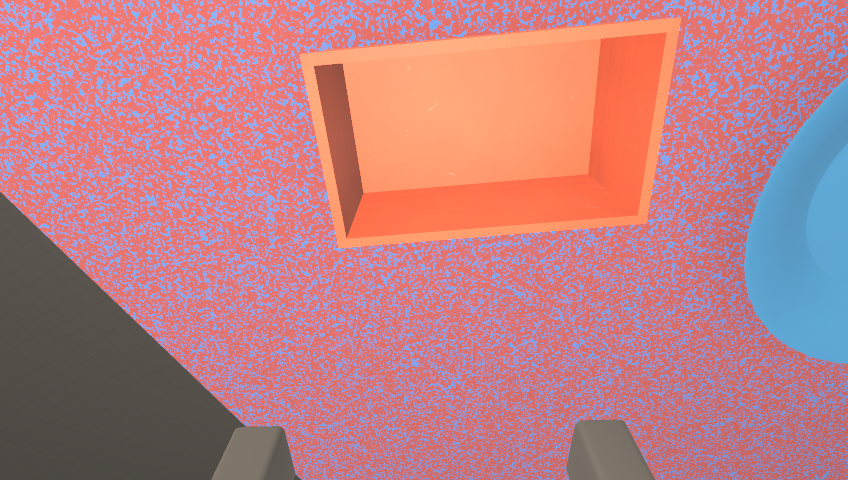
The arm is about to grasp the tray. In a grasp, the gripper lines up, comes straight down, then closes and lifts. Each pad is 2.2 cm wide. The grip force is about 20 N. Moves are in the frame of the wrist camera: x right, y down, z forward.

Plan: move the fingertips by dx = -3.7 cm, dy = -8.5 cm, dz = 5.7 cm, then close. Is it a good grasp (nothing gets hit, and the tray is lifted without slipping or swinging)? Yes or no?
Yes

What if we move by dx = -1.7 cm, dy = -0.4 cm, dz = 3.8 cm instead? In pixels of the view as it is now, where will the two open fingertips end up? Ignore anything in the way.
(279, 387) and (489, 383)

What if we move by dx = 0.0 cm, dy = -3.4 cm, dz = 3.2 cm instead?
(319, 310) and (538, 306)

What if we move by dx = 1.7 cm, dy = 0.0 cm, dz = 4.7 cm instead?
(371, 390) and (570, 386)
